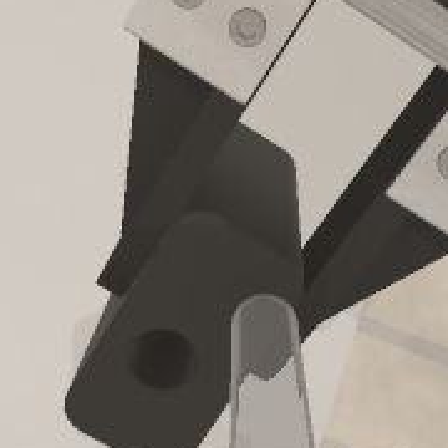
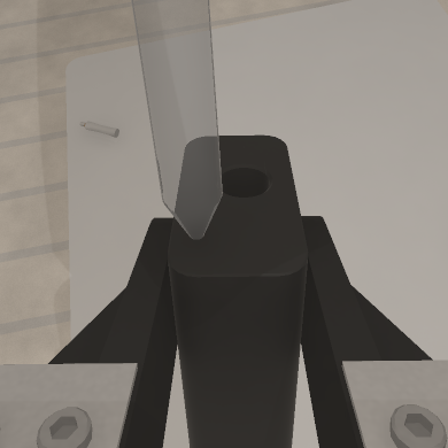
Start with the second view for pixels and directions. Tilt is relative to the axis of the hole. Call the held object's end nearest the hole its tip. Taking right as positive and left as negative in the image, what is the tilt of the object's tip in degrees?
2°
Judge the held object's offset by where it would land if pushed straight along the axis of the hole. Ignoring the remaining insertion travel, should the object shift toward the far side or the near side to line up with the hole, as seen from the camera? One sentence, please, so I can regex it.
It should shift toward the far side.
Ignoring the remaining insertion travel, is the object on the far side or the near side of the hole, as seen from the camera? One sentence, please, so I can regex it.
It is on the near side.
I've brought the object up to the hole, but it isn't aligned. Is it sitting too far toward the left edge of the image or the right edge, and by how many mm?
The left edge, 7.6 mm
